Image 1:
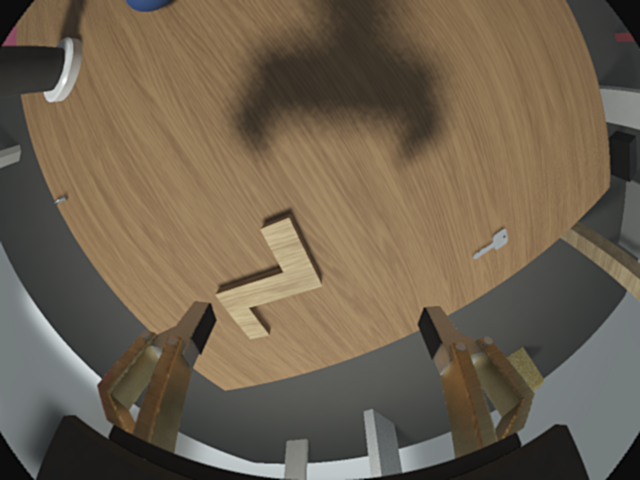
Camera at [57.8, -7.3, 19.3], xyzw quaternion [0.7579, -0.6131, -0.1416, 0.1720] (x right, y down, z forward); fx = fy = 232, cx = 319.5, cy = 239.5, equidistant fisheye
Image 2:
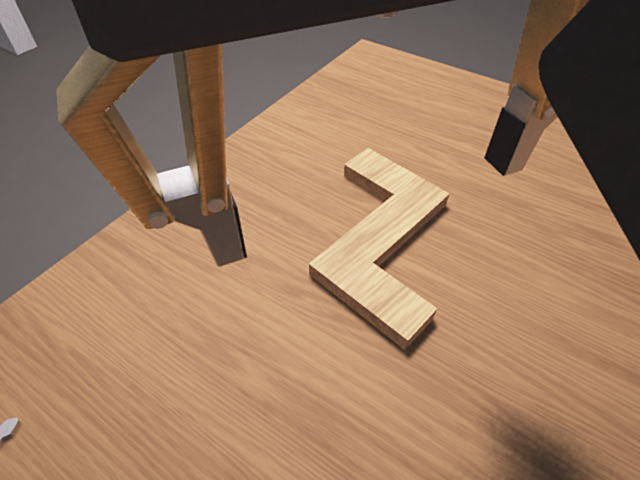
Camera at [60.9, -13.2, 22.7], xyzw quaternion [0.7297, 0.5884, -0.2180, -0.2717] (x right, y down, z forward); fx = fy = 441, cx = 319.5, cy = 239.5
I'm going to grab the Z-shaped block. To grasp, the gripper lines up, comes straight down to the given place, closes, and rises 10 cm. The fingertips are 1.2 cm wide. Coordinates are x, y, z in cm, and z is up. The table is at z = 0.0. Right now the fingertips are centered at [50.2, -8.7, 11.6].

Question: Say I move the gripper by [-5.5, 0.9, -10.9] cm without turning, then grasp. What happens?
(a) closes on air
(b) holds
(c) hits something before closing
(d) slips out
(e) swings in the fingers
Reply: b
